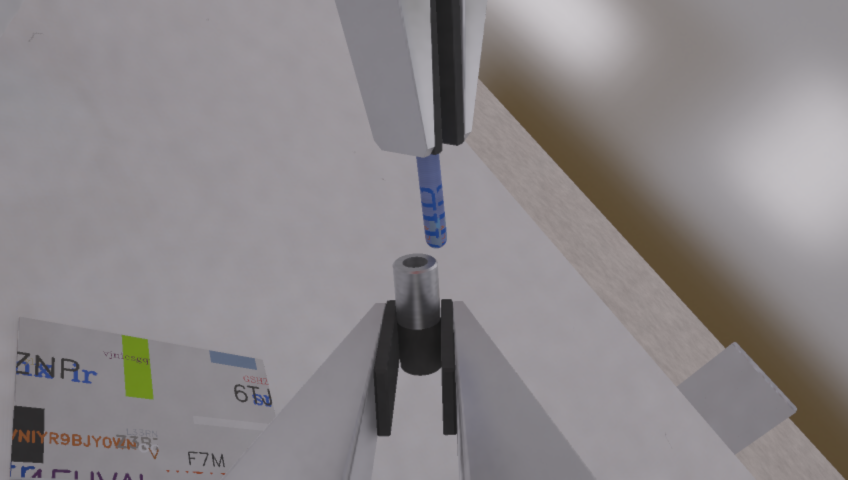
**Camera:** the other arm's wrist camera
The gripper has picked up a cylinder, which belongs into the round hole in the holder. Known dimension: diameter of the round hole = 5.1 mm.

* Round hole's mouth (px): [415, 262]
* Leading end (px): [437, 247]
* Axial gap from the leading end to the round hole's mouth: 0.5 mm
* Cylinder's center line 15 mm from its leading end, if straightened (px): [433, 178]
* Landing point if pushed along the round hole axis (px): [437, 249]
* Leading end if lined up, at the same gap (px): [414, 259]
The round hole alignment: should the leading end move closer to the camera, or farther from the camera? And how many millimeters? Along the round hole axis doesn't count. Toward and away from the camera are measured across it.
Closer, 5.6 mm
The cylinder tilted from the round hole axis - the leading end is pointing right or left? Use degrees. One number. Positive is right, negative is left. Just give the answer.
3
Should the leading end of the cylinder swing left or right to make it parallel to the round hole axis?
Left
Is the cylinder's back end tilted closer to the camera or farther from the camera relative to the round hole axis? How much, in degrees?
Closer, 4 degrees
